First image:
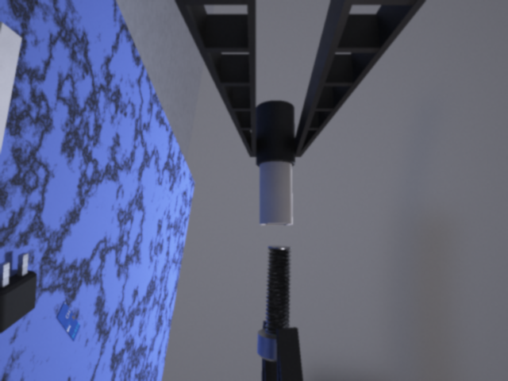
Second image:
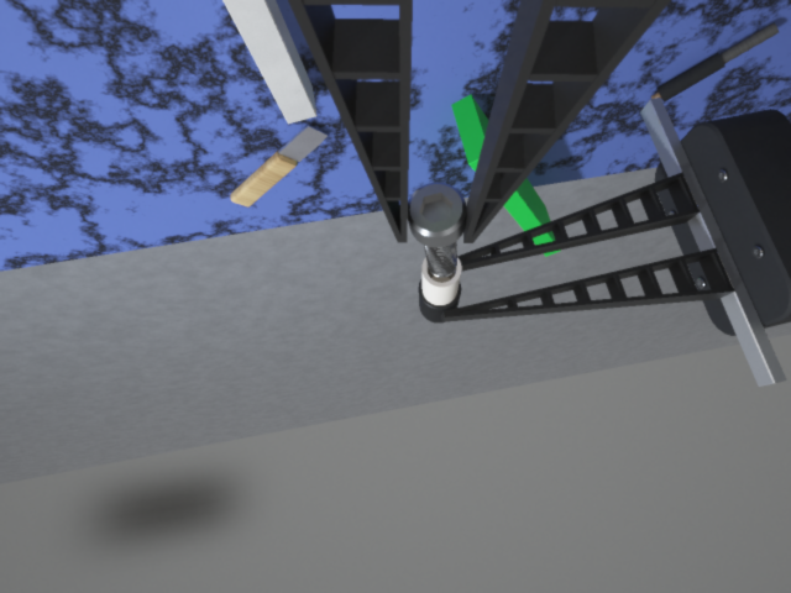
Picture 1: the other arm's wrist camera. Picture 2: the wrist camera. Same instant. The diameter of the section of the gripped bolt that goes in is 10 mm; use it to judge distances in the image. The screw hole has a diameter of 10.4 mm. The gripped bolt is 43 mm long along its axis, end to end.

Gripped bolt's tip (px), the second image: (442, 263)
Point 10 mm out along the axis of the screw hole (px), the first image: (276, 249)
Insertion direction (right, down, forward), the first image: [0.00, -0.99, 0.16]

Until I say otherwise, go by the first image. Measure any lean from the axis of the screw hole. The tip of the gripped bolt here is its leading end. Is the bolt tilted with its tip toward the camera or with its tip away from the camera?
It's tilted 3° with its tip toward the camera.

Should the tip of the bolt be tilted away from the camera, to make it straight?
Yes
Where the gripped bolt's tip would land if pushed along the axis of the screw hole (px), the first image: (279, 224)

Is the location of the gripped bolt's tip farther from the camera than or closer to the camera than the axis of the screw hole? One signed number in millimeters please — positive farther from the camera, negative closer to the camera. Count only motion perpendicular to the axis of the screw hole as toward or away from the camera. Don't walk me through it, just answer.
0.4
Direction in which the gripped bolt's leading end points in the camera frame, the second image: [0.11, 0.29, 0.95]
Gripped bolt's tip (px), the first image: (279, 246)
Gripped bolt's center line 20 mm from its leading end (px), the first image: (278, 296)
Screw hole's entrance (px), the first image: (276, 224)
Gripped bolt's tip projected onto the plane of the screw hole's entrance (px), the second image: (441, 272)

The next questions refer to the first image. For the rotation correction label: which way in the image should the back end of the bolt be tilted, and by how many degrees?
Right, 2°

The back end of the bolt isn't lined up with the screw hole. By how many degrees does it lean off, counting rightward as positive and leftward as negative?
-2°
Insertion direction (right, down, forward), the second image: [0.05, 0.27, 0.96]
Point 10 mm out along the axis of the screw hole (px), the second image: (442, 258)
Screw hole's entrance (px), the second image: (441, 268)

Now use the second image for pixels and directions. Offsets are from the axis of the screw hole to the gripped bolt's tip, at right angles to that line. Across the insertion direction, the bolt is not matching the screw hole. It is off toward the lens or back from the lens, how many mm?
Toward the lens, 1.4 mm.

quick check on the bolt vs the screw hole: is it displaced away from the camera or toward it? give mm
toward the camera, 1.4 mm
